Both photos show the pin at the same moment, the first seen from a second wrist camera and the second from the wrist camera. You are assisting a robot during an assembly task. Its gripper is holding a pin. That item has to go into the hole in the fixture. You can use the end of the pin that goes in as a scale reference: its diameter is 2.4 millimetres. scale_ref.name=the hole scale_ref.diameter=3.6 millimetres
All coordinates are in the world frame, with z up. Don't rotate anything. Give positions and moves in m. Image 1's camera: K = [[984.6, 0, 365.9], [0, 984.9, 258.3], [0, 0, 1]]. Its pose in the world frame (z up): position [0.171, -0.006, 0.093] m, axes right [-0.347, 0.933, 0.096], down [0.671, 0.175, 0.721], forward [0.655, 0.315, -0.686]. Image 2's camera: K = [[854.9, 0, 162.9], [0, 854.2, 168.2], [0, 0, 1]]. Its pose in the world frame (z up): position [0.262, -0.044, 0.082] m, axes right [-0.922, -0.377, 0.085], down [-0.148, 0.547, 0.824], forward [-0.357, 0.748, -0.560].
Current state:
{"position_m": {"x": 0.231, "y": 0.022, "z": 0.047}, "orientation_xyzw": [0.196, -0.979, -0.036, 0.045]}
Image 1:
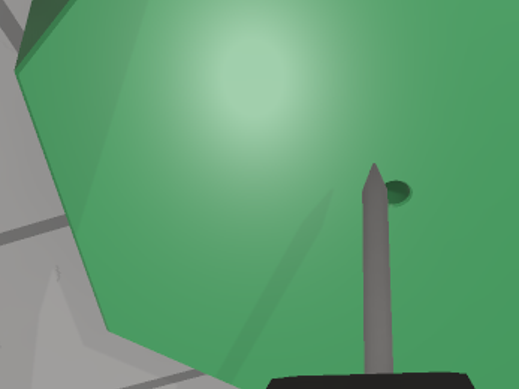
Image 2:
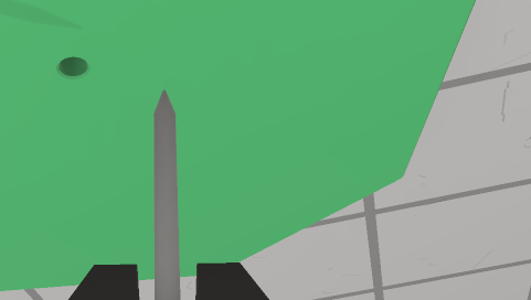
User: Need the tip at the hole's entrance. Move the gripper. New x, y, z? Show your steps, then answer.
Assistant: Now at {"x": 0.231, "y": 0.022, "z": 0.047}
Move by {"x": 0.009, "y": 0.006, "z": -0.007}
x: 0.231 + 0.009 = 0.240
y: 0.022 + 0.006 = 0.028
z: 0.047 - 0.007 = 0.040
So: {"x": 0.240, "y": 0.028, "z": 0.040}
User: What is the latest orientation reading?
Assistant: [0.196, -0.979, -0.036, 0.045]
